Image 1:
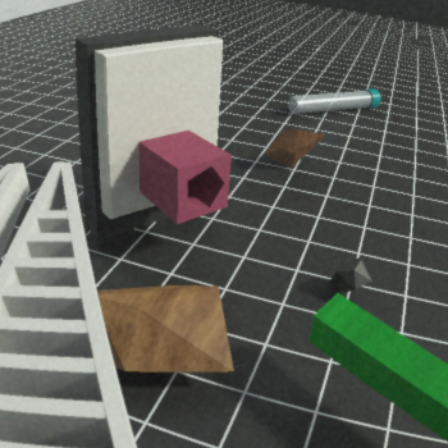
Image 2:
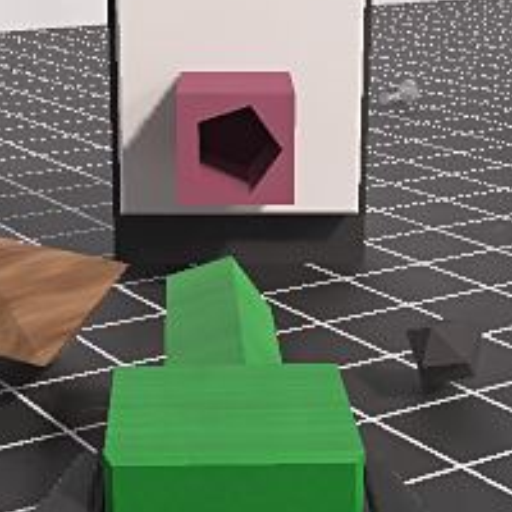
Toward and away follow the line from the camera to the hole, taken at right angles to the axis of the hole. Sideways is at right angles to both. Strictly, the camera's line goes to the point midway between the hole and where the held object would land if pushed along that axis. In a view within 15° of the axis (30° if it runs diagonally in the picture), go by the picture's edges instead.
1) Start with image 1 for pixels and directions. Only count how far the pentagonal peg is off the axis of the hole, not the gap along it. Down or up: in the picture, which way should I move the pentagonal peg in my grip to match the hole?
up

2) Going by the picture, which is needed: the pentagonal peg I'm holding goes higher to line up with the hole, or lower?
higher

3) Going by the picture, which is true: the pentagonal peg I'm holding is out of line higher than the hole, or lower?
lower

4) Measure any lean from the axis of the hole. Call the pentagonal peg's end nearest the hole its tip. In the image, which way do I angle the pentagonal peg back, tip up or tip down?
Tip up

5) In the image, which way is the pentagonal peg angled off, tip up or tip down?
Tip down

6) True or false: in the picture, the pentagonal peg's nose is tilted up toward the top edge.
False
